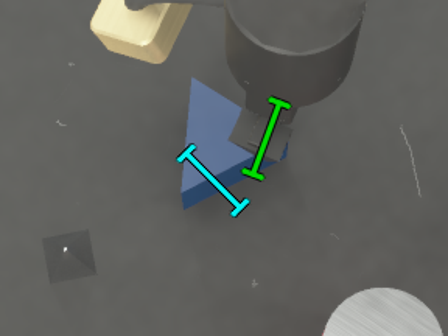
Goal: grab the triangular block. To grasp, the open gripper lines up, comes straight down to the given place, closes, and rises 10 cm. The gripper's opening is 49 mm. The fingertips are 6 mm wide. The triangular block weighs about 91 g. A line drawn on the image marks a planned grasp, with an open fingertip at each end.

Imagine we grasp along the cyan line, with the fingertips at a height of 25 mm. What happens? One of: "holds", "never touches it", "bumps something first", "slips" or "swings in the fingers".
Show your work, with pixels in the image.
Open fingertips: [186, 153] and [240, 207]
Way in: a finger hits the triangular block at [185, 145].
Answer: bumps something first
